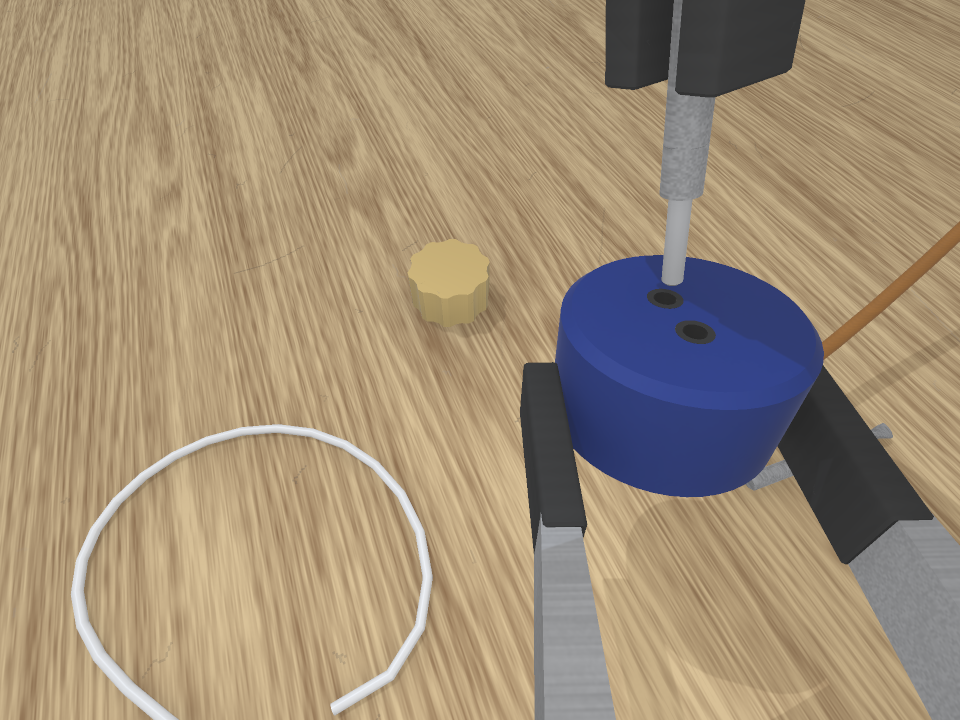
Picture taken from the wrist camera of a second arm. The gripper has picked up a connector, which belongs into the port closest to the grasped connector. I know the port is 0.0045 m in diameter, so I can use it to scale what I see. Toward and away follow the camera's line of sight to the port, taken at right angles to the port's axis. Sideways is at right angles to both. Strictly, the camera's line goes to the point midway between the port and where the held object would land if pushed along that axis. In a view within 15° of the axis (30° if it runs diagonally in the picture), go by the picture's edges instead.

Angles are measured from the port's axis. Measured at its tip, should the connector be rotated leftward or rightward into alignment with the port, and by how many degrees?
Leftward, 8°

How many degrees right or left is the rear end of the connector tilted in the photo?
8° left.

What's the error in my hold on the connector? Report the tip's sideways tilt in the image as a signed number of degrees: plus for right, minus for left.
8°

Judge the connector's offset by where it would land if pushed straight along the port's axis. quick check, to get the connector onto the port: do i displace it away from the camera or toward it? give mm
toward the camera, 2 mm
